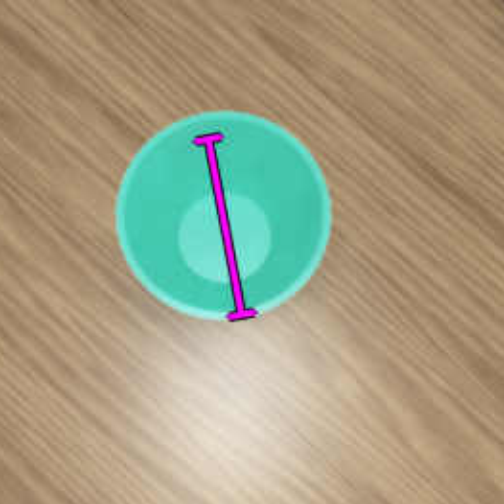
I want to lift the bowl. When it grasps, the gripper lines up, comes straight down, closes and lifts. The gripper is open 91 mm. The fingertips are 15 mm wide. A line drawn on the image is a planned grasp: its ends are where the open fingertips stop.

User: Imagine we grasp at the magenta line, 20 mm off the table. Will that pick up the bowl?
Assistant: No
